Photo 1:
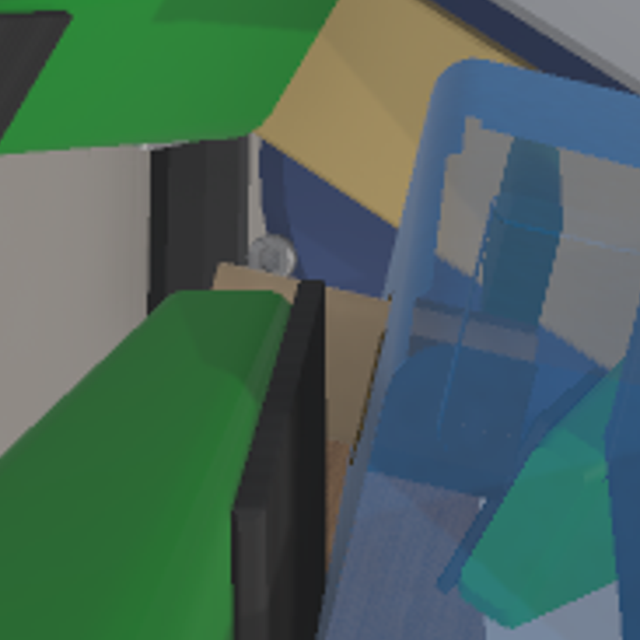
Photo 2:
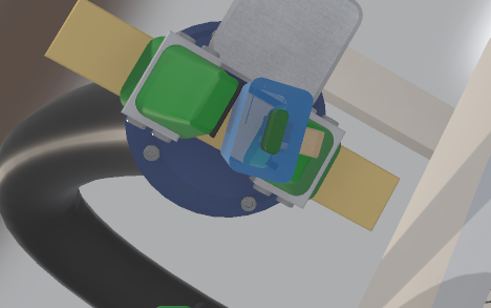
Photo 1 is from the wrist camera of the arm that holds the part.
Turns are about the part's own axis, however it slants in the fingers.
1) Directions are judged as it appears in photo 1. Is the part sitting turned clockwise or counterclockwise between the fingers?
clockwise
